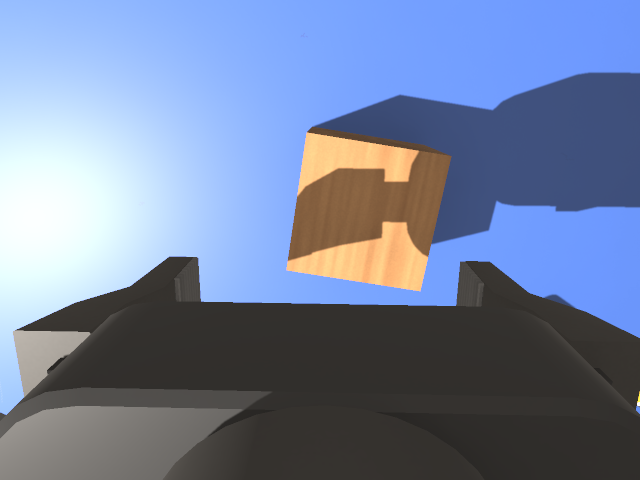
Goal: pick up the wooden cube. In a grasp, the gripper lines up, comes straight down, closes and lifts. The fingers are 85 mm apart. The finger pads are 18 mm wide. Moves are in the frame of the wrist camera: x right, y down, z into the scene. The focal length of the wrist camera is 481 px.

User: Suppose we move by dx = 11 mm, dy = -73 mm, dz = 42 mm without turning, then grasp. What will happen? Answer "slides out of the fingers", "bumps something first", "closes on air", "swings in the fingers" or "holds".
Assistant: closes on air

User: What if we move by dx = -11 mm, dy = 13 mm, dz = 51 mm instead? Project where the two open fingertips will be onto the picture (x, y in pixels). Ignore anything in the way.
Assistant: (204, 302) and (398, 305)

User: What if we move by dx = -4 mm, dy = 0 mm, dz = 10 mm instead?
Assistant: (196, 280) and (438, 284)

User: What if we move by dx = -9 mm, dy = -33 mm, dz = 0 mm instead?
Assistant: (172, 184) and (429, 187)

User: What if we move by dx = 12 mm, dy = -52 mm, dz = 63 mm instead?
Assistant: (260, 158) and (445, 160)

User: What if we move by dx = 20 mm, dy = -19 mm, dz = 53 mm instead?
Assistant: (274, 228) and (468, 231)
